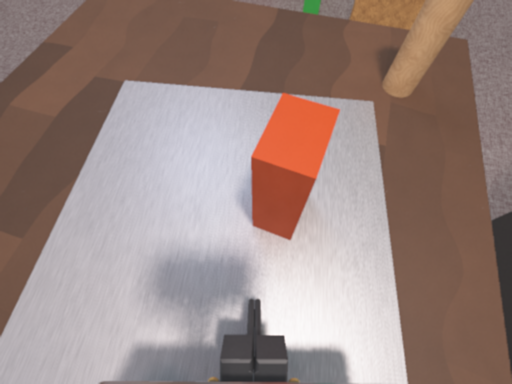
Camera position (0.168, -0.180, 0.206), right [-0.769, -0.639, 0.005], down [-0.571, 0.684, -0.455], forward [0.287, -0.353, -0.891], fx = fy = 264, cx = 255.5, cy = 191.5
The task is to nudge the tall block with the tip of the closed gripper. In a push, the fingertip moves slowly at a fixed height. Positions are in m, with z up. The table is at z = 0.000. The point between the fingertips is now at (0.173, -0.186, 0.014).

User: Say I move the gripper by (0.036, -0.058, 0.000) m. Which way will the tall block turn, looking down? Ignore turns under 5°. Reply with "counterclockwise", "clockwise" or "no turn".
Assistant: clockwise

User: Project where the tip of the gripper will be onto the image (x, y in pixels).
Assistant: (266, 219)

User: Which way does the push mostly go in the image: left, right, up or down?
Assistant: up

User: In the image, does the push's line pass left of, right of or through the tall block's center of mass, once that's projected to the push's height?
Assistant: Left of it
